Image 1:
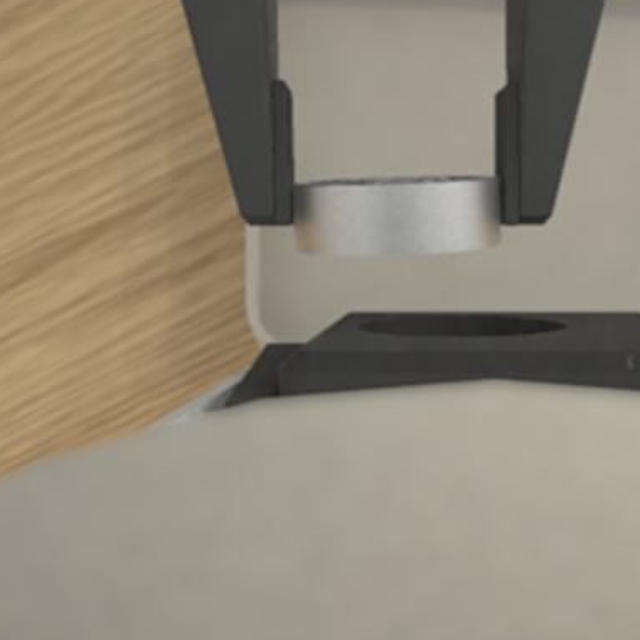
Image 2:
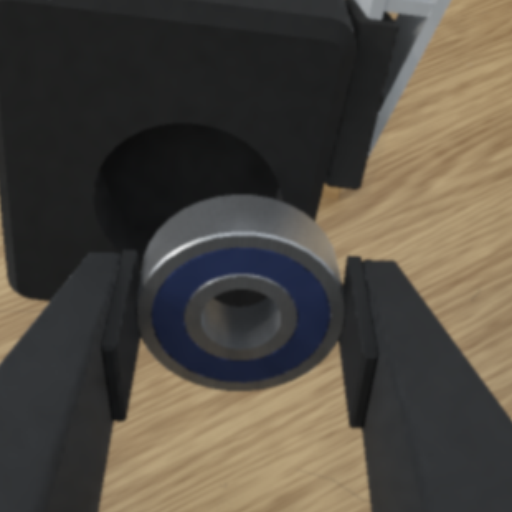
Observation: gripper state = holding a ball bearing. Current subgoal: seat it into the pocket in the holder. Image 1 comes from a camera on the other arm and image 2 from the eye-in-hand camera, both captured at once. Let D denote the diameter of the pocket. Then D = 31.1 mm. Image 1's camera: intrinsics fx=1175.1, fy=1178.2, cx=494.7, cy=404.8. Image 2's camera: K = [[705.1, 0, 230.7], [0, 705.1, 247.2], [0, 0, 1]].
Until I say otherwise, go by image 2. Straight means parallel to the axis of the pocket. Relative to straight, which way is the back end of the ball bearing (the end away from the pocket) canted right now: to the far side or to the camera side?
Camera side
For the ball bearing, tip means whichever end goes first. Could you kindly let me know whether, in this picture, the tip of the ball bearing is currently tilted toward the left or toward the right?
The tip is tilted toward the left.
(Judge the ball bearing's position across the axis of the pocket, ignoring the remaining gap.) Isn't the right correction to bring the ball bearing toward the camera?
Yes
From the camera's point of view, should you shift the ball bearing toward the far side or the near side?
The near side
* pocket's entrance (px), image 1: (461, 325)
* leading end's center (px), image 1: (398, 246)
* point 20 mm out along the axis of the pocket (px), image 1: (460, 187)
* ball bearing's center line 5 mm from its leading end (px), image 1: (397, 212)
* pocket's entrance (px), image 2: (187, 207)
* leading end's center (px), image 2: (239, 278)
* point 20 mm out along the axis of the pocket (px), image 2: (176, 287)
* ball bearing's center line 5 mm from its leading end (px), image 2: (240, 299)
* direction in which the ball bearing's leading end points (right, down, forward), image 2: [-0.01, -0.58, 0.81]
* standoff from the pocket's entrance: 11.5 mm
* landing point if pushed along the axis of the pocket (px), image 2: (241, 234)
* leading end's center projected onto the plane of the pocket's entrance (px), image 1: (399, 323)
